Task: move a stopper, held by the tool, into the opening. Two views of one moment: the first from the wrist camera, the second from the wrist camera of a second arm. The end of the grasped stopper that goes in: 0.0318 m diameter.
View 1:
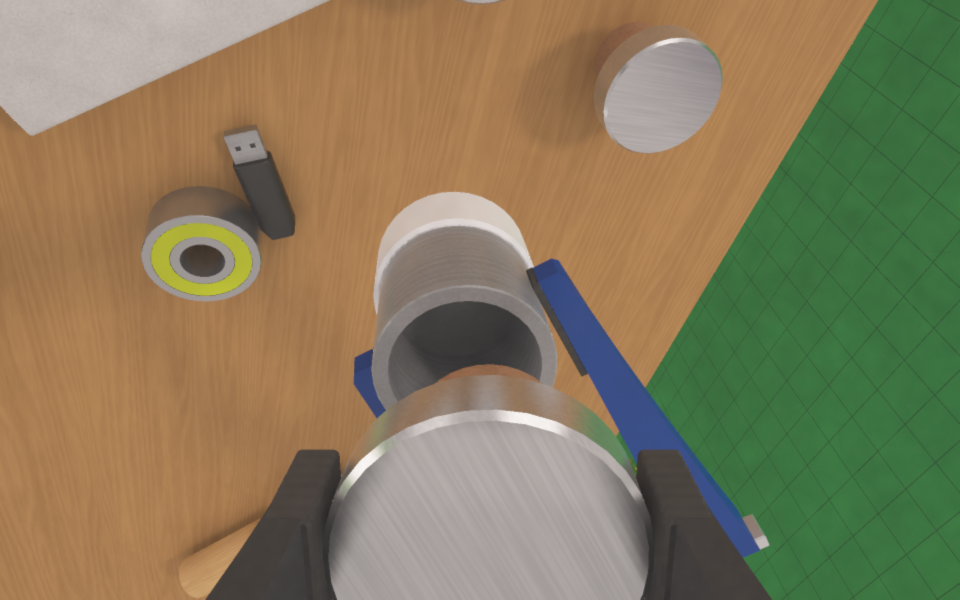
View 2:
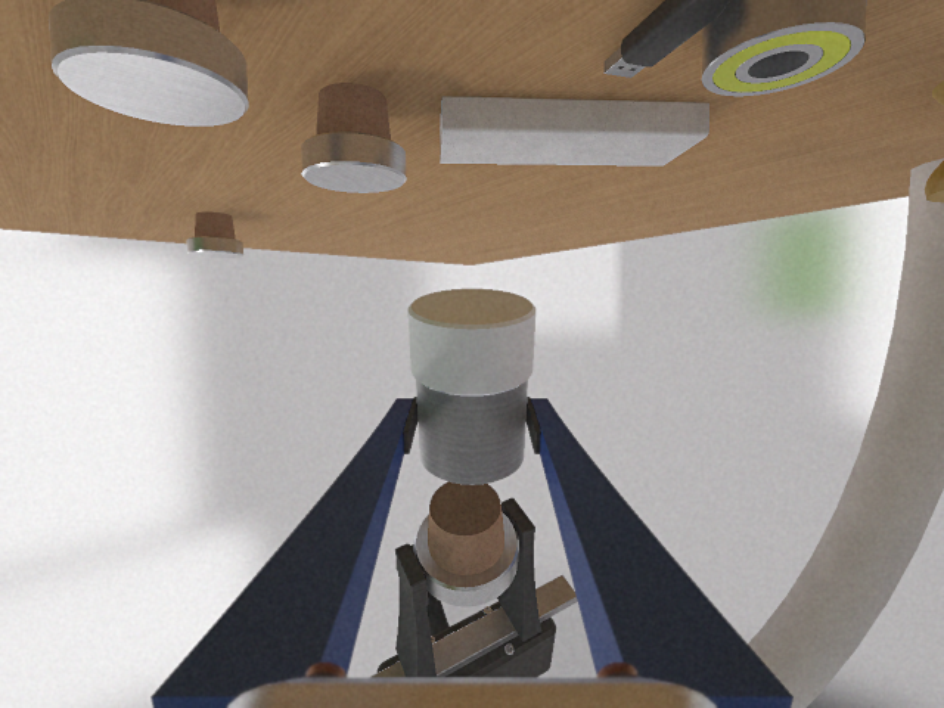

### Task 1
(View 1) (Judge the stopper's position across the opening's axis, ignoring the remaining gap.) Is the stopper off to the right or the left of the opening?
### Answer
It's off to the right.
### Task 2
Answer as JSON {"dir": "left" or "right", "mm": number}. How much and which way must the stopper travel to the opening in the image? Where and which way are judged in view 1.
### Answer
{"dir": "left", "mm": 2.7}
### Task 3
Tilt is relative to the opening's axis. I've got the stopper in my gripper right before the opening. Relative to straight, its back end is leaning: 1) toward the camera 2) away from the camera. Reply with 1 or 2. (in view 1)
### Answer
1
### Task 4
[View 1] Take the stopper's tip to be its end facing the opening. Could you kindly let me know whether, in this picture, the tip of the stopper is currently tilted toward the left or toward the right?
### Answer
The tip is tilted toward the right.
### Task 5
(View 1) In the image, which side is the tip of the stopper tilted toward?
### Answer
Right
